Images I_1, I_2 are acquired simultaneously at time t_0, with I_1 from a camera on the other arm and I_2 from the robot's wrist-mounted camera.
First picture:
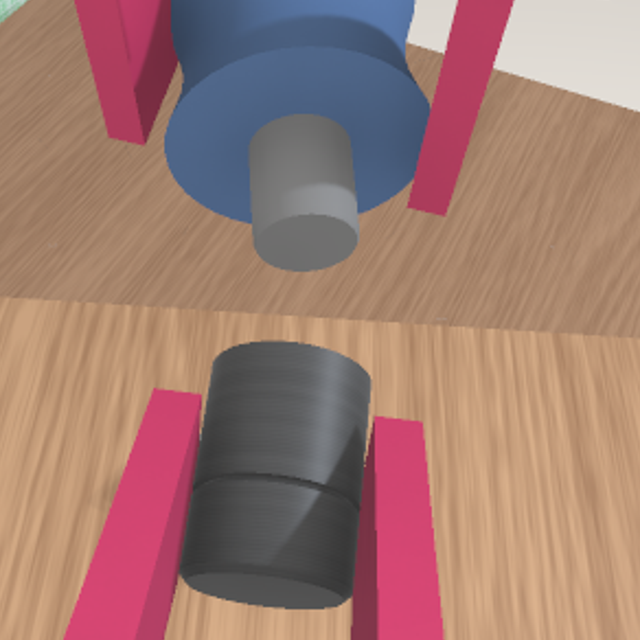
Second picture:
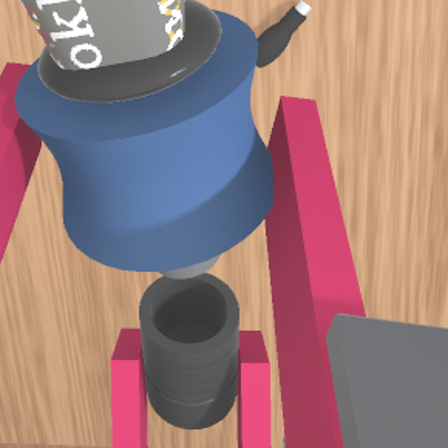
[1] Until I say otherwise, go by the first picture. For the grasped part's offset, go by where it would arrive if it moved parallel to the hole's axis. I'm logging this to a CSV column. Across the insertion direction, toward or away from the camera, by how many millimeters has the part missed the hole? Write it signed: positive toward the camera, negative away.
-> 2.0

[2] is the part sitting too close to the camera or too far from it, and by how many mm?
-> too close to the camera, 2.0 mm

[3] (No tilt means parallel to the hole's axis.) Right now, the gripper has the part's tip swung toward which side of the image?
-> Right

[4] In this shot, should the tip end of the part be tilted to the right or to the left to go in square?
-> It should be tilted to the left.
